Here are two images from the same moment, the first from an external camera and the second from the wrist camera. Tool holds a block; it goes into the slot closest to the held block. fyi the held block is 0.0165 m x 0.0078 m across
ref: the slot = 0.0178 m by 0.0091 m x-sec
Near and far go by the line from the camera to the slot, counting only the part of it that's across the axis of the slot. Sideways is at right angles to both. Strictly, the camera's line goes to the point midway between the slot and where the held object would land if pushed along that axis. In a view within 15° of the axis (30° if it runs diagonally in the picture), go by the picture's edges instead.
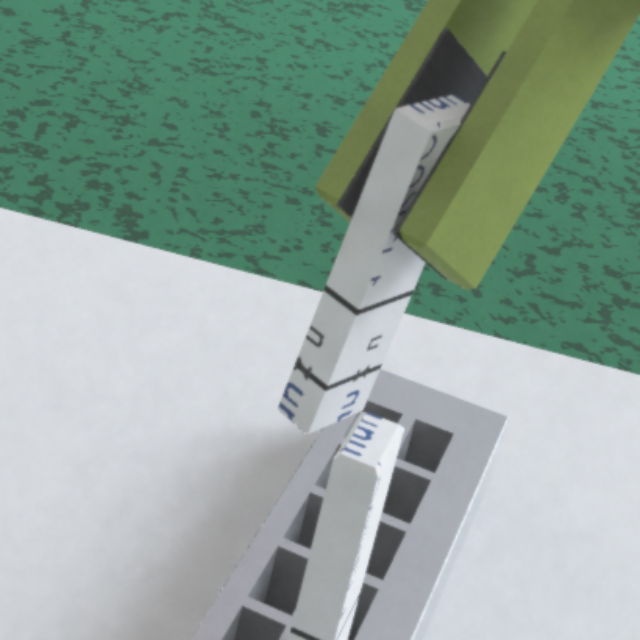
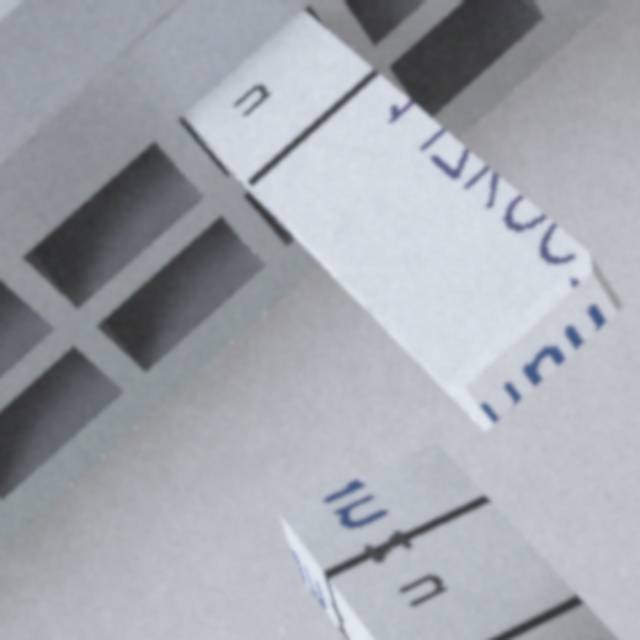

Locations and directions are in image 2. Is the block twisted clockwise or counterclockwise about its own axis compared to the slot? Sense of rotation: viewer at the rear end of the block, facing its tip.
Clockwise

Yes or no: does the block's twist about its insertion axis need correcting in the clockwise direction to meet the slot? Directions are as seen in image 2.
No

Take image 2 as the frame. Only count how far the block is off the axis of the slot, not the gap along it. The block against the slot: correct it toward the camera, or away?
toward the camera

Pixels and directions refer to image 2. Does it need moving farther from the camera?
No.

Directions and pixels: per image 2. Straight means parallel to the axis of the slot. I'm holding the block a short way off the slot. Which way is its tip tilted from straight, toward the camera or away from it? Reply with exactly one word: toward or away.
away

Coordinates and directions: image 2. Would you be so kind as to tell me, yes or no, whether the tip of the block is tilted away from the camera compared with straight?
Yes

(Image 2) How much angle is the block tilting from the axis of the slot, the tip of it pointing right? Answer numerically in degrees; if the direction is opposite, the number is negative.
1

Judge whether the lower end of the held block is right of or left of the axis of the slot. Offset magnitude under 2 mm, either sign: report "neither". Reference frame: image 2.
neither
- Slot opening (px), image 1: (284, 579)
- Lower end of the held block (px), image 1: (318, 413)
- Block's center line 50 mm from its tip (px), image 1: (409, 190)
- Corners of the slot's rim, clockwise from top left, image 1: (277, 545), (320, 564), (291, 616), (247, 596)
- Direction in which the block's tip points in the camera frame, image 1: [-0.24, 0.87, 0.43]
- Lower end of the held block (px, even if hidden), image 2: (364, 503)
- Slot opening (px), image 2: (182, 295)
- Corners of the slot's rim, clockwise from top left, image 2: (95, 326), (221, 214), (266, 265), (145, 373)
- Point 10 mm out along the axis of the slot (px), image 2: (223, 341)
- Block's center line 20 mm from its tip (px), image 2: (458, 618)
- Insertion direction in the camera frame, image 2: [-0.57, -0.57, 0.59]
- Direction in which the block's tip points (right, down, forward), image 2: [-0.52, -0.52, 0.68]
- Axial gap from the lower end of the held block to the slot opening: 39.5 mm
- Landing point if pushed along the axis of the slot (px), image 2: (189, 301)
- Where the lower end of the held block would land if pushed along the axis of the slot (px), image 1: (278, 577)
